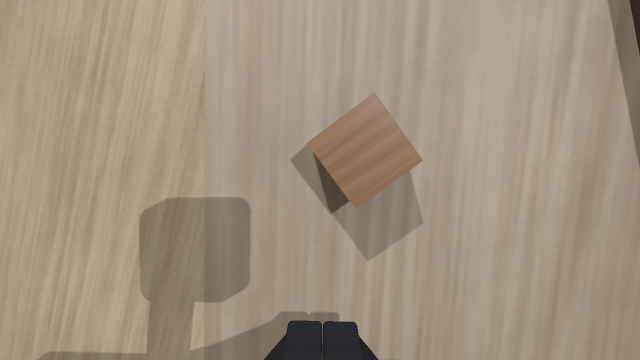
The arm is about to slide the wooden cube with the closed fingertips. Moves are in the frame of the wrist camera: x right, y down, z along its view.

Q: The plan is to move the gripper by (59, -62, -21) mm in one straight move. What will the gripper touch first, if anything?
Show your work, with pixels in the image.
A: Path of the gripper's tip: (322, 335) to (544, 135)
Height above the table: 17 mm to 29 mm
Nothing is in the way.
Answer: Nothing
